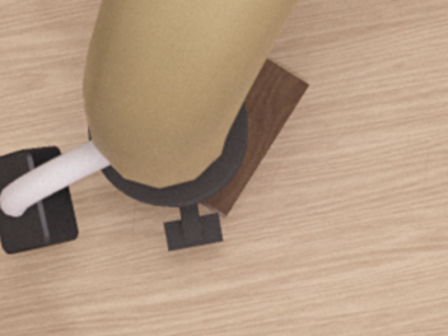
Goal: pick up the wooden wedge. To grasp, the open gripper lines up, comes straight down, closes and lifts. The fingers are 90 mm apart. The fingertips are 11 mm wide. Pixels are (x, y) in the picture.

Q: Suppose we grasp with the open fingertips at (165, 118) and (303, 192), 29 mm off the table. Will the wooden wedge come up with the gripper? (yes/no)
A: no
